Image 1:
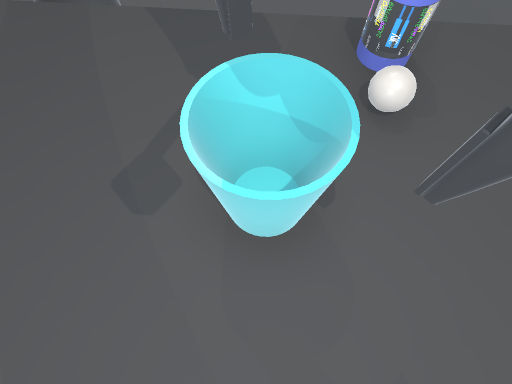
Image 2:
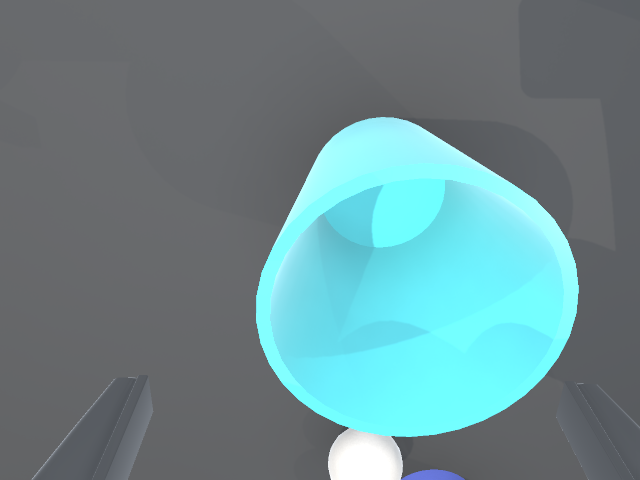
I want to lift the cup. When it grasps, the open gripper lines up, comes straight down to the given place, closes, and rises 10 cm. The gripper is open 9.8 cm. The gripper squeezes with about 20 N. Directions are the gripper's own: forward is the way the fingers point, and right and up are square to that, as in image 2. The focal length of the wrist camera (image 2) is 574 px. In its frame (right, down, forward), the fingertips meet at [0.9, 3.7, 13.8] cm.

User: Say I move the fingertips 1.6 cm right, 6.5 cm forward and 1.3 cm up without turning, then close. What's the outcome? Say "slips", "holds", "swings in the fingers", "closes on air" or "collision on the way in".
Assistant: holds

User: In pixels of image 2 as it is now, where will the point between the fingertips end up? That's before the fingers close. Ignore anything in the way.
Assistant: [395, 233]
